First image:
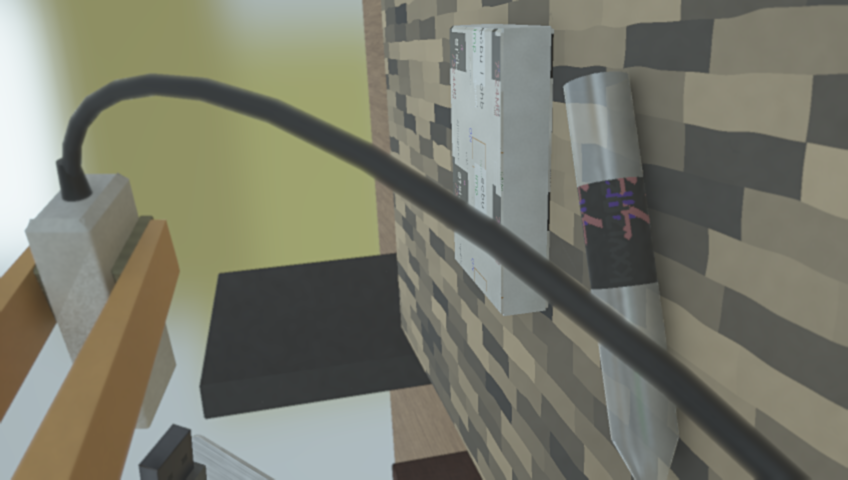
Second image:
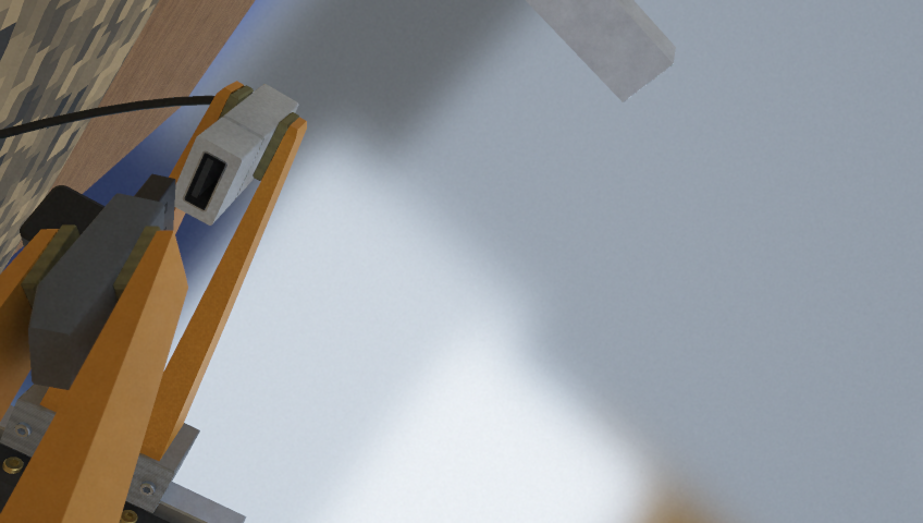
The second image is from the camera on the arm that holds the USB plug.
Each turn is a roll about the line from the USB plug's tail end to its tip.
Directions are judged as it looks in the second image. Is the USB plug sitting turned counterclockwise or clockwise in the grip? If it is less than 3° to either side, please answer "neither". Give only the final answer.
clockwise
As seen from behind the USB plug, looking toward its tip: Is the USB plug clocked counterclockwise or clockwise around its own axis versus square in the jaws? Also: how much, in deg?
clockwise, 13°
